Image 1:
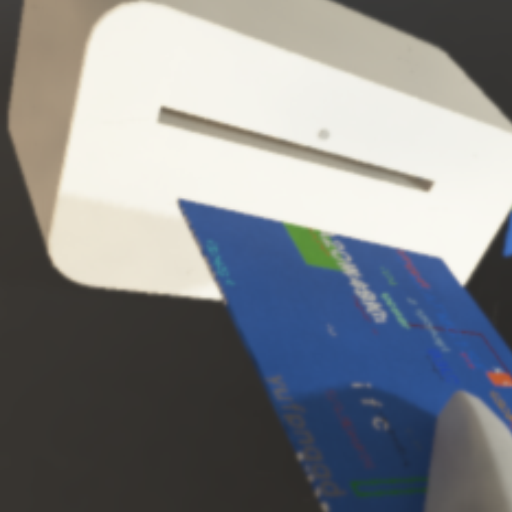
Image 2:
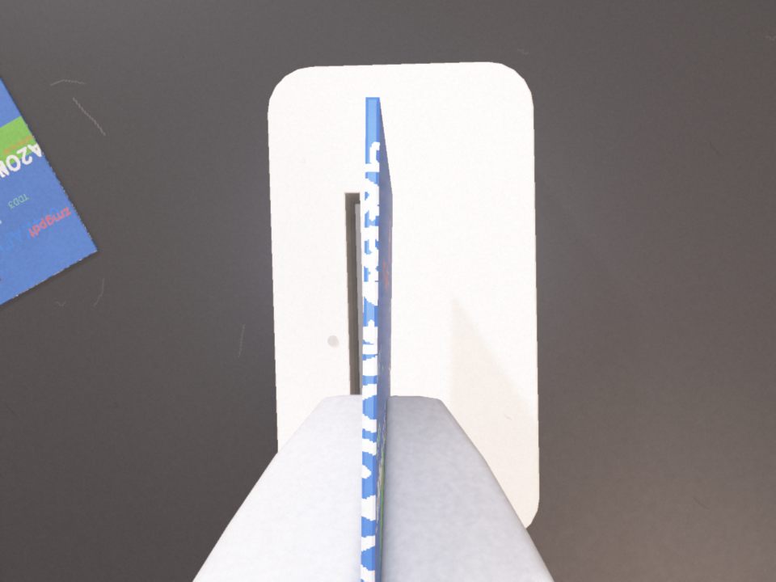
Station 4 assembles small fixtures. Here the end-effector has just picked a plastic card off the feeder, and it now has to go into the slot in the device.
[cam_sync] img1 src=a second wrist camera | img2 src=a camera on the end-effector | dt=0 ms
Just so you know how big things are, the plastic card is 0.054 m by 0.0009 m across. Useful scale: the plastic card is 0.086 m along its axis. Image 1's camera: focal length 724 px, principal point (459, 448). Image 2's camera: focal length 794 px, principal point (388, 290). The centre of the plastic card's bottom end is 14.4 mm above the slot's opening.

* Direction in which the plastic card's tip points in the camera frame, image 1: [-0.47, -0.75, 0.47]
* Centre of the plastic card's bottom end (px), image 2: (388, 353)
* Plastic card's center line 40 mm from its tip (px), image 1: (428, 393)
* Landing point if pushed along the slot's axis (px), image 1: (297, 186)

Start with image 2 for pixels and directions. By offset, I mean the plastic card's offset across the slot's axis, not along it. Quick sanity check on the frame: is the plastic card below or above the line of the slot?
Below

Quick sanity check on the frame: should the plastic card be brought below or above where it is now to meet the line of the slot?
Above
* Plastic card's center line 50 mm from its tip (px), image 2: (381, 410)
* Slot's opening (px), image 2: (356, 340)
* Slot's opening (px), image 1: (314, 156)
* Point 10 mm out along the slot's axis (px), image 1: (336, 188)

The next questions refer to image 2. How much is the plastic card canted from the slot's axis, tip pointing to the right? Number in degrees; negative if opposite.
0
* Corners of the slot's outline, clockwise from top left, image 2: (344, 192), (360, 192), (367, 484), (352, 485)
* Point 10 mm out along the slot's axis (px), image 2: (353, 346)

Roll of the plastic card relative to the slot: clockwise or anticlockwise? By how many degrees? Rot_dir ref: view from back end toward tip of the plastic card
Clockwise, 2°

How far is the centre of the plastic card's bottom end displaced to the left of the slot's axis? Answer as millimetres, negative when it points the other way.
-6

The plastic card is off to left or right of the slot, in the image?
Right
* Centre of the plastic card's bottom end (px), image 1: (327, 233)
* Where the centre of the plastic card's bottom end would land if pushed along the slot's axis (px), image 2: (389, 344)
